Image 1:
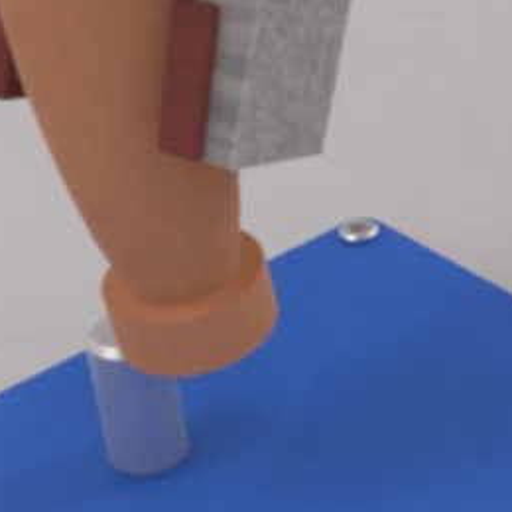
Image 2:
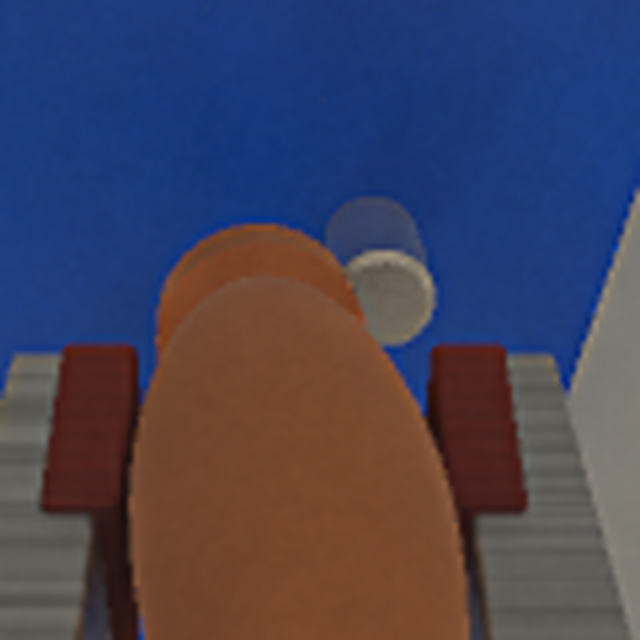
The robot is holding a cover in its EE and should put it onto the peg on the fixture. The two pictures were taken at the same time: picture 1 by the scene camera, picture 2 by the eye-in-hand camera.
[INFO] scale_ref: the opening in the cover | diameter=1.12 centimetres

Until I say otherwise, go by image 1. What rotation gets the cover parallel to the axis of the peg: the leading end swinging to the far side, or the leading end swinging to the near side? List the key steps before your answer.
Leading end at (197, 326)
30 mm back along its center line: (138, 119)
If it were straight, that would be at (163, 110)
The difference has a component of 3.6 px to the near side
At about 3.95 px/mm, that's 3.6 / 3.95 = 0.9 mm
Its rear end leans asin(0.9 / 30) = 2° that way, so its leading end points to the far side
Answer: near side

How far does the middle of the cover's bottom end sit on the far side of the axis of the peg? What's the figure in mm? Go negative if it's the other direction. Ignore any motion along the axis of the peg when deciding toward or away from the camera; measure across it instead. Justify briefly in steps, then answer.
Image 1: leading end at (197, 326), peg at (125, 328)
Image 2: leading end at (258, 321), peg at (383, 303)
Let g be the gap along the axis, d the offset away from image 1's camera, and s the offset to the right in image 1
s ≈ 9.0 mm
In image 1 it looks -1.3 mm out along the axis: 0.84 g + 0.54 d - 0.01 s = -1.3
In image 2 it looks -12.7 mm across the axis (right is positive): 0.57 d - 0.82 s = -12.7
Solving: g = 4.6 mm, d = -9.3 mm
Answer: -9.3

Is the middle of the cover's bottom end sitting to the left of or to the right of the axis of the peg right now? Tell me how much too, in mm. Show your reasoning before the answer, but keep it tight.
Leading end at (197, 326), peg at (125, 328)
Gap along the axis ≈ 4.6 mm
Pushed straight on, it lands at (202, 357)
Its miss has a component of 70.8 px right
Scale that way ≈ 7.9 px/mm
Offset = 70.8 / 7.9 = 9.0 mm
Answer: 9.0 mm right

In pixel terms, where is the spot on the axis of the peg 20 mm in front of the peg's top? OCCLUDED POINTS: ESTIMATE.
(101, 194)

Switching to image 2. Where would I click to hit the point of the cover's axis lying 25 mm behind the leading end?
(271, 404)

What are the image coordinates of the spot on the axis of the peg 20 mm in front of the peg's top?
(399, 382)

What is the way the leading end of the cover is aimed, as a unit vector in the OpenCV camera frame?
[-0.06, -0.28, 0.96]

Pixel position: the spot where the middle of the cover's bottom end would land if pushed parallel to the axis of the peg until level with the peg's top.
(258, 304)
